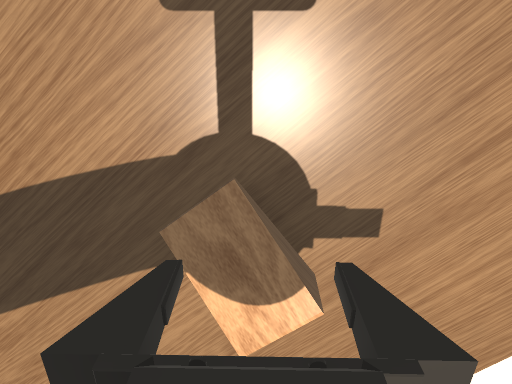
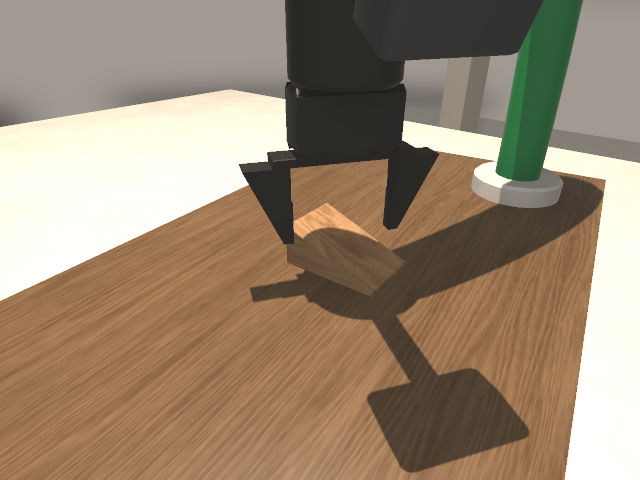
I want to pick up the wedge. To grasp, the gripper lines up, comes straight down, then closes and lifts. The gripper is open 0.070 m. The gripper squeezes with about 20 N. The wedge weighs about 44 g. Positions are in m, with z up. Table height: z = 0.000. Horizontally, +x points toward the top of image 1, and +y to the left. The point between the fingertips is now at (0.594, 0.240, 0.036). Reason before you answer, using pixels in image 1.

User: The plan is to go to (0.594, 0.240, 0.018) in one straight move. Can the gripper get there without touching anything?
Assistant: Path of the gripper's tip: (258, 268) to (259, 247)
Height above the table: 0.036 m to 0.018 m
Nothing is in the way.
Answer: Yes.
